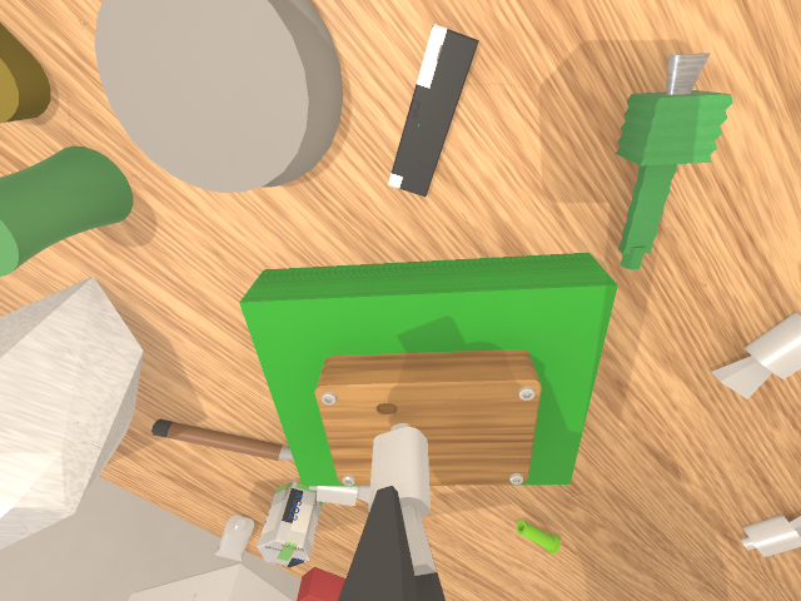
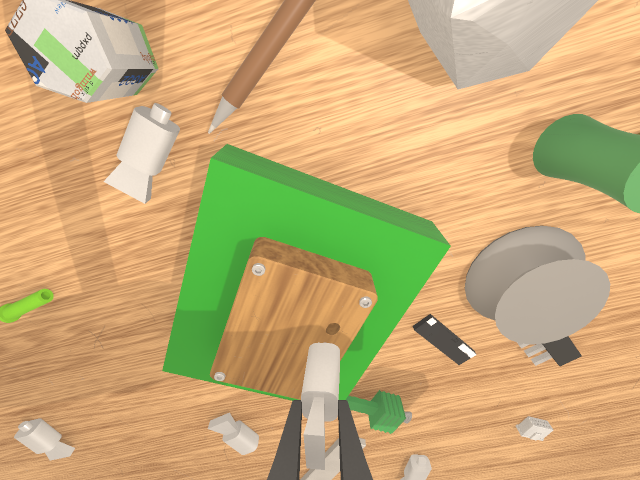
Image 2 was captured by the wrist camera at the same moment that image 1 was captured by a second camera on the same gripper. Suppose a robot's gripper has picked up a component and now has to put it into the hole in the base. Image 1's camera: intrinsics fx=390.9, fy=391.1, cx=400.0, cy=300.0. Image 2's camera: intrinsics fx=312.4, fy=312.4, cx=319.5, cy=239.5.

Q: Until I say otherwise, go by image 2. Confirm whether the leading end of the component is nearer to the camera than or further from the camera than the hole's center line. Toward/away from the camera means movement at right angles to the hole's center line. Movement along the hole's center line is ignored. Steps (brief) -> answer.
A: Image 2: tip at (325, 348), hole at (332, 329)
Image 1: tip at (400, 427), hole at (386, 409)
Let g be the gap along the axis, d the offset away from image 2's camera, and s the offset to the right in image 2
s ≈ -4.0 mm
In image 2 it looks 8.4 mm out along the axis: 0.71 g + 0.71 d + 0.01 s = 8.4
In image 1 it looks 6.2 mm out along the axis: 0.74 g - 0.38 d - 0.56 s = 6.2
Solving: g = 7.6 mm, d = 4.3 mm
Answer: further
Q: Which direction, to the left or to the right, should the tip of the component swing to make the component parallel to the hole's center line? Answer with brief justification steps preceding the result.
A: Tip at (325, 348)
30 mm back along its center line: (319, 407)
If it were straight, that would be at (328, 408)
The difference has a component of 8.5 px to the left
At about 2.57 px/mm, that's 8.5 / 2.57 = 3.3 mm
Its tail end leans asin(3.3 / 30) = 6° that way, so its tip points to the right
Answer: left
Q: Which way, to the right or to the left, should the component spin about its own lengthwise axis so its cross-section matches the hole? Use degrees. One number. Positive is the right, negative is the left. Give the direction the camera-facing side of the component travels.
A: 23
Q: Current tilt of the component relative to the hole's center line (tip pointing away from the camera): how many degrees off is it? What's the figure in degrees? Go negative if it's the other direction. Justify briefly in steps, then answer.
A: If it were straight, the component would be seen about 48° from end-on
It's seen about 47° from end-on
Its tail end leans 48 - 47 = 1° nearer to the camera, so its tip points further from the camera
Answer: 1
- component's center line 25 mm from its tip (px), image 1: (399, 495)
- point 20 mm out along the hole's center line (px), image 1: (382, 453)
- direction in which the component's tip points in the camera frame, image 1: [0.02, -0.61, 0.79]
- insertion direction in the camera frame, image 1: [0.05, -0.52, 0.85]
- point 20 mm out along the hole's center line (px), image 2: (335, 363)
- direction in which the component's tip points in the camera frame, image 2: [0.09, -0.46, 0.88]
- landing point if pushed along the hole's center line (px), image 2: (325, 336)
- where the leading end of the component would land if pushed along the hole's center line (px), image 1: (401, 412)
